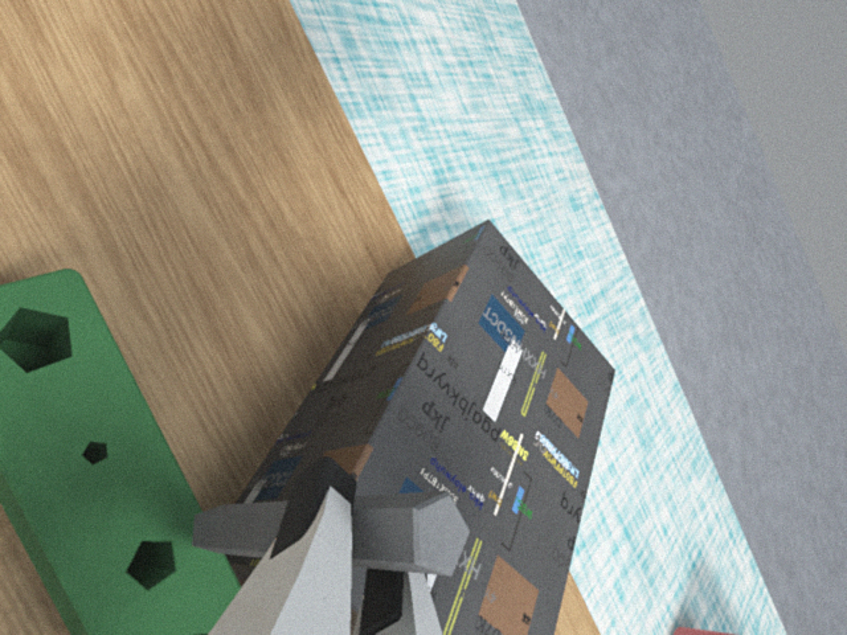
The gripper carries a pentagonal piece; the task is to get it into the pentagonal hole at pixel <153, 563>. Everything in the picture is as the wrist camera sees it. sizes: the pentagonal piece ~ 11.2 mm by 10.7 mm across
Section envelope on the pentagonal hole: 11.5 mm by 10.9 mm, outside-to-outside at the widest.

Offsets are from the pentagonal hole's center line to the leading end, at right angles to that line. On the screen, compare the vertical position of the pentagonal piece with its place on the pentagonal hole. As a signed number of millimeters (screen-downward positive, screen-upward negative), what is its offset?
-8.6 mm

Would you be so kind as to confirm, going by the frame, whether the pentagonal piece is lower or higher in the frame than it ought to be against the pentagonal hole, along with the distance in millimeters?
Higher, 8.6 mm

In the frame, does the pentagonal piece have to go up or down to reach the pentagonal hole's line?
It has to go down in the frame.

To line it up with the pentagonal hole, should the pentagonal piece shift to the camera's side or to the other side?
the camera's side

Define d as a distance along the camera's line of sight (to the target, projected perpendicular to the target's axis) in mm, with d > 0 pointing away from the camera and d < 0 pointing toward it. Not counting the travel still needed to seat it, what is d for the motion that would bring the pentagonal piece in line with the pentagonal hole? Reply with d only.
-8.8

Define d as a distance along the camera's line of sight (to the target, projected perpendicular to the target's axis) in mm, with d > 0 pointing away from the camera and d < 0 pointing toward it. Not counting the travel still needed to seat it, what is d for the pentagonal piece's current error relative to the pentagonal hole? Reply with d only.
8.8

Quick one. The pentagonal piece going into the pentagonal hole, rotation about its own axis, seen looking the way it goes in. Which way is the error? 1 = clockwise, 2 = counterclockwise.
2

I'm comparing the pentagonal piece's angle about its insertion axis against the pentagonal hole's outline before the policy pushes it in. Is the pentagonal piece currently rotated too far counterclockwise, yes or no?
Yes.
